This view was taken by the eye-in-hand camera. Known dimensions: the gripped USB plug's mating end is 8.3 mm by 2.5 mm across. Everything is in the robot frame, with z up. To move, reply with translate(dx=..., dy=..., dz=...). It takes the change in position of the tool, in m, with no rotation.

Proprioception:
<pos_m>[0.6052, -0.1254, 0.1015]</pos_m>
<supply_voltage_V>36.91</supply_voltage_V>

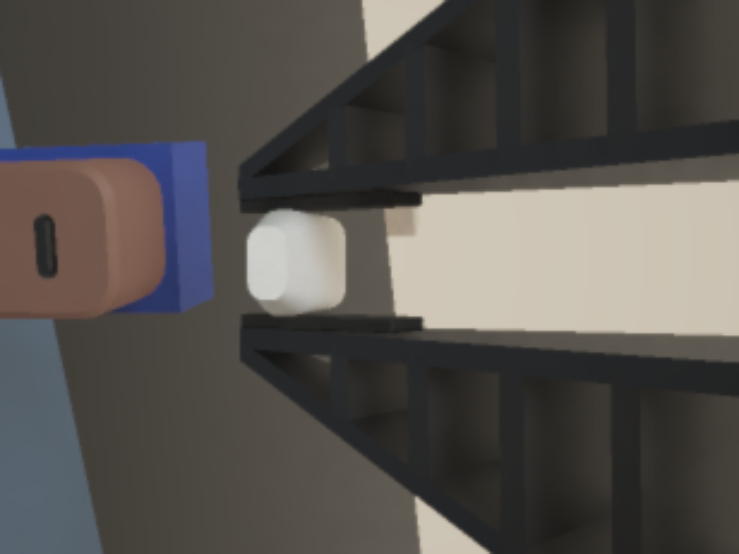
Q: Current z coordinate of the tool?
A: 0.1015
